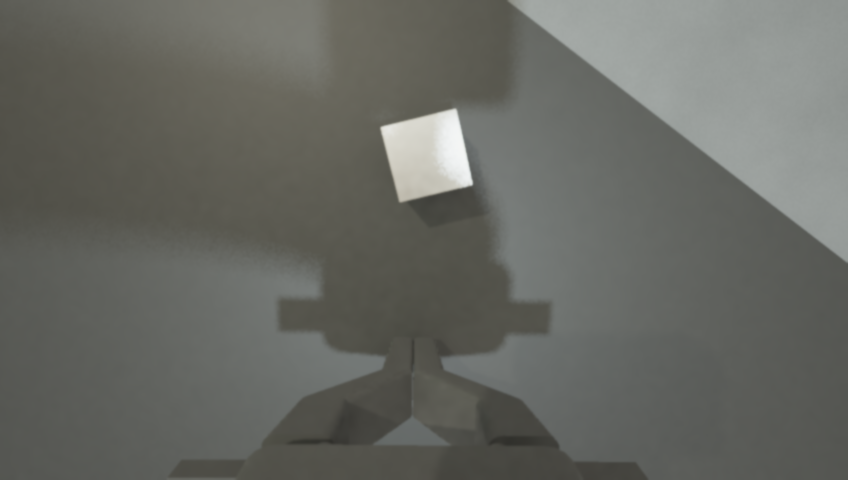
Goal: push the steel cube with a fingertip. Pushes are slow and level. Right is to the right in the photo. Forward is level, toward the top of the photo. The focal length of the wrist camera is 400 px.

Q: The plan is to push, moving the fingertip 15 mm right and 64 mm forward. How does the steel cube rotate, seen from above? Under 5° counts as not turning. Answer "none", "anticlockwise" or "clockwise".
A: anticlockwise
